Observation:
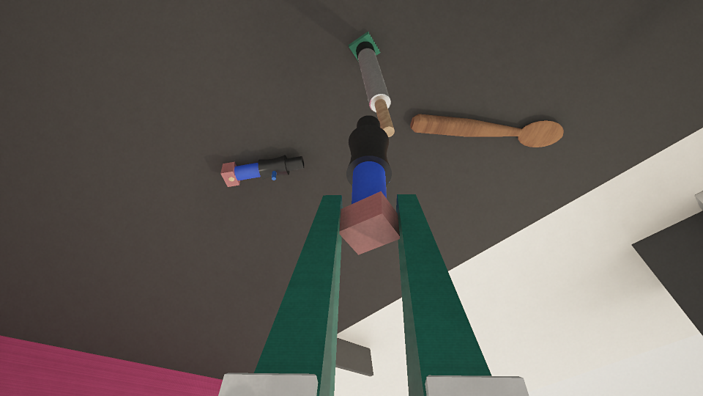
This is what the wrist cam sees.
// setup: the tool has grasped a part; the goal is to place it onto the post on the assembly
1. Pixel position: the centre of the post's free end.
(388, 132)

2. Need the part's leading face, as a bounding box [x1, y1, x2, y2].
[356, 115, 380, 135]

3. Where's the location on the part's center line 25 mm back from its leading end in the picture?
(368, 157)

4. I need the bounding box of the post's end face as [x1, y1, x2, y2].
[381, 126, 394, 137]

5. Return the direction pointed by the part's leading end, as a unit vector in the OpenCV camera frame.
[0.03, -0.65, 0.76]

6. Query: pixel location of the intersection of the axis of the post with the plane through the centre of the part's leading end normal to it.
(393, 149)

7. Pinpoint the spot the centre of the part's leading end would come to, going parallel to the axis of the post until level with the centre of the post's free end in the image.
(364, 108)

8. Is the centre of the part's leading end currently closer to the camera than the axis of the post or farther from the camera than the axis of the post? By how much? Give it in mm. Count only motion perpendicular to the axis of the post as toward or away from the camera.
17.3 mm closer

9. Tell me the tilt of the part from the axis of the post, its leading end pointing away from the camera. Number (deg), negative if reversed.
6

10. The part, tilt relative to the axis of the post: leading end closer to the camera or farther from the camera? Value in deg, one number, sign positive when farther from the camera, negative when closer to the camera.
6

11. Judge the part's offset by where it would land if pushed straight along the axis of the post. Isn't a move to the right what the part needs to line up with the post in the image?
Yes

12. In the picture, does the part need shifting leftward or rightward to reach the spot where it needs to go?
It needs shifting rightward.

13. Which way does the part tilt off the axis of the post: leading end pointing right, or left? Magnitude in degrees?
6 degrees right

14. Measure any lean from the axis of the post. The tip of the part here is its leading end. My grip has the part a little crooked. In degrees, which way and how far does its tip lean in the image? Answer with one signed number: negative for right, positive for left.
-6°
